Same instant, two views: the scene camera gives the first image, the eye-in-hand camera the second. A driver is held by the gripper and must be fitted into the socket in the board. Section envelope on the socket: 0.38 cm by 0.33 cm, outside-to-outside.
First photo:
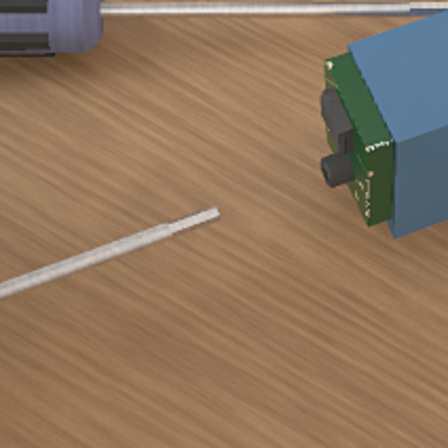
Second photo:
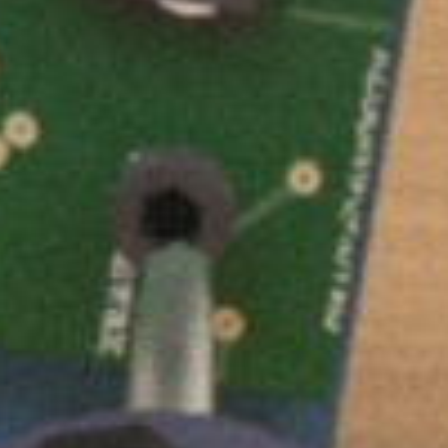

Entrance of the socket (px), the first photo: (325, 173)
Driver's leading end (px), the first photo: (218, 212)
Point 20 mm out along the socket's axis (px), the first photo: (230, 207)
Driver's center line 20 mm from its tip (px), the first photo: (121, 248)
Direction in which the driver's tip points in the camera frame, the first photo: [0.90, -0.30, 0.31]
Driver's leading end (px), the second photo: (177, 277)
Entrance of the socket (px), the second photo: (170, 221)
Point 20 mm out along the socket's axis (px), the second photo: (161, 285)
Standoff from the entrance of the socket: 2.27 cm
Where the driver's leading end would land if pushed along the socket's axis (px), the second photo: (185, 205)
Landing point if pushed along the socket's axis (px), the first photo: (326, 173)
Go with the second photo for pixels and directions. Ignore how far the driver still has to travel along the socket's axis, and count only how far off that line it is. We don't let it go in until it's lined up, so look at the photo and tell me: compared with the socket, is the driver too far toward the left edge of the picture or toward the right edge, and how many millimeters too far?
Toward the right edge, 0.8 mm
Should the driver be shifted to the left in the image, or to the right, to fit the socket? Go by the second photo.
It should be shifted to the left.
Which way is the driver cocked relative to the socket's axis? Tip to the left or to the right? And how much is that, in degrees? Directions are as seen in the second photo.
1° left
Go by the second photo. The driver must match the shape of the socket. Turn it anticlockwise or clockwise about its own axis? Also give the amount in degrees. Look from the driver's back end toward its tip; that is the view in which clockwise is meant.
9° clockwise
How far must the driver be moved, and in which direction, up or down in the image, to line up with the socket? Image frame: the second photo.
0.8 mm down
